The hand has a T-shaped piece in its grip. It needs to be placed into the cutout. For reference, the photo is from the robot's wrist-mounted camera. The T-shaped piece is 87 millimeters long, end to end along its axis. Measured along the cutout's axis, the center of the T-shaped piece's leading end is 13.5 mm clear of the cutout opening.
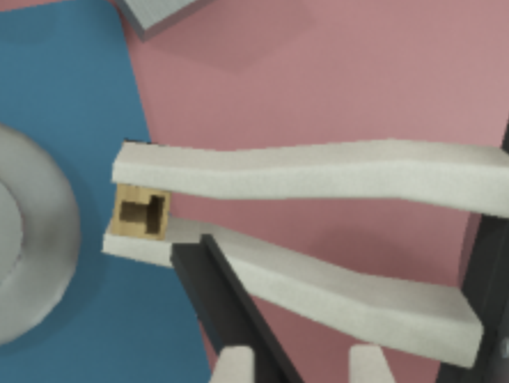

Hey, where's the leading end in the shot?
[189, 251]
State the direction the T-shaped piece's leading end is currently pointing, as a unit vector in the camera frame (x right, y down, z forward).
[-0.35, -0.40, 0.85]
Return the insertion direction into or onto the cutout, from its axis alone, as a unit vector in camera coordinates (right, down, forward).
[-0.17, -0.34, 0.93]
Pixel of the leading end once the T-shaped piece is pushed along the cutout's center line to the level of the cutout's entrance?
[187, 231]
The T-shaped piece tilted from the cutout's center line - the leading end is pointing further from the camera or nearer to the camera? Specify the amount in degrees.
nearer, 5 degrees
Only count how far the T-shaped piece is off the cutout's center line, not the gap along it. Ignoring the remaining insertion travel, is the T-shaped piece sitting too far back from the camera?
Yes.
